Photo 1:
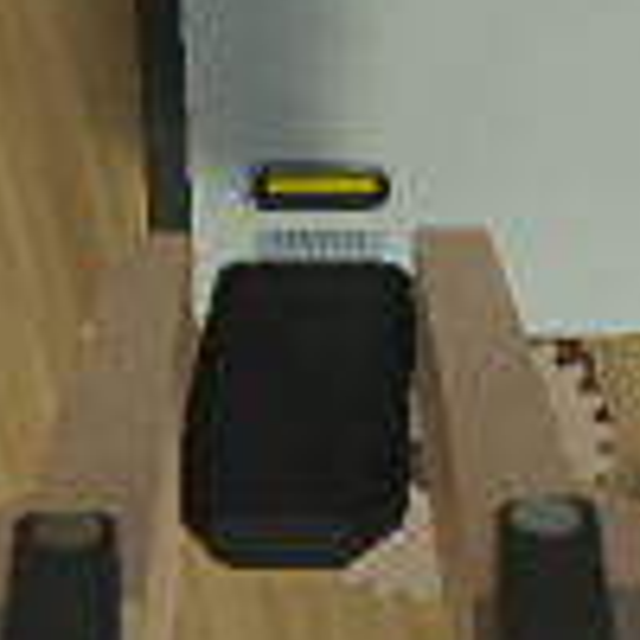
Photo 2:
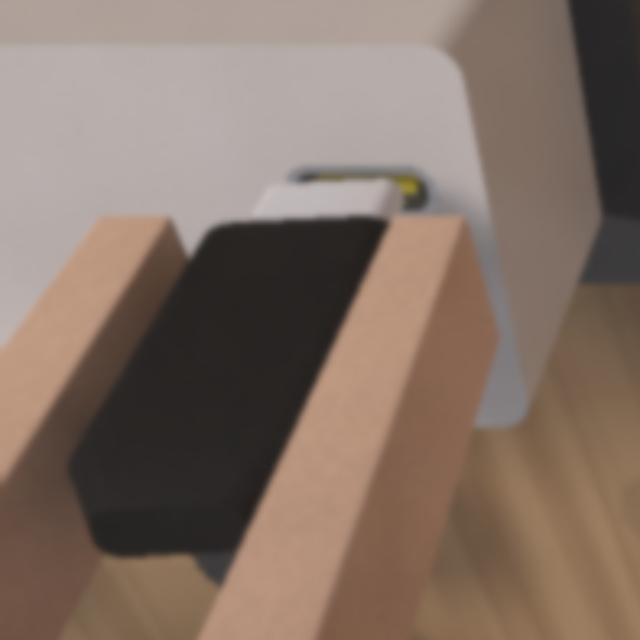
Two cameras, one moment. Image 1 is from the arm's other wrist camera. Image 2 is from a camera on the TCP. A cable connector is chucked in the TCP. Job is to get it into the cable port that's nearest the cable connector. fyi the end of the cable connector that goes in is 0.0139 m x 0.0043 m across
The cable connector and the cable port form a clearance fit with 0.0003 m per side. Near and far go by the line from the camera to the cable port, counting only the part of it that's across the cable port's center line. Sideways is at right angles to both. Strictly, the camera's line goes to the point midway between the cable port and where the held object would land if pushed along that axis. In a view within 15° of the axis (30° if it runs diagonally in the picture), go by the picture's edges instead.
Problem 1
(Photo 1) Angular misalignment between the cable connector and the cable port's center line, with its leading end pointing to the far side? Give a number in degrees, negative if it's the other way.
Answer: 0
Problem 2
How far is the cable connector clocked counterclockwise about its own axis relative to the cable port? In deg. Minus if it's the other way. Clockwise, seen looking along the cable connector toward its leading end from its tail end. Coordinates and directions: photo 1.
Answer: 0
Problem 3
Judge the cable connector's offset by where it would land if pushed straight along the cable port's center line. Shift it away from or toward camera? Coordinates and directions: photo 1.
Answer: Toward
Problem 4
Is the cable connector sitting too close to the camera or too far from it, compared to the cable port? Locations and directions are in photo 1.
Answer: Too far
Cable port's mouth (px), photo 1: (320, 189)
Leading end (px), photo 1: (321, 246)
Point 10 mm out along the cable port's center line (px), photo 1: (322, 237)
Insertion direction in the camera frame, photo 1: [-0.05, -0.42, 0.91]
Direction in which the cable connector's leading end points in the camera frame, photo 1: [0.04, -0.42, 0.91]
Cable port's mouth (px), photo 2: (362, 192)
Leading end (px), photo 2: (335, 197)
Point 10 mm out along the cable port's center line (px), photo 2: (327, 248)
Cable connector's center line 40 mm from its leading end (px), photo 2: (197, 473)
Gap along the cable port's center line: 5.8 mm
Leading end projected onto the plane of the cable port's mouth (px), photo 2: (356, 165)
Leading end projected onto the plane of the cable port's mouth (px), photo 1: (320, 219)
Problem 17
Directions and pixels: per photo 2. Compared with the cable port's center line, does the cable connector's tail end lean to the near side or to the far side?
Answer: Near side
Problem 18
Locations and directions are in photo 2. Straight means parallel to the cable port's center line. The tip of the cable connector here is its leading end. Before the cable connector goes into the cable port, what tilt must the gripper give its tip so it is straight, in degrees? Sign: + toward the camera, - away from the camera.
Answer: +3°
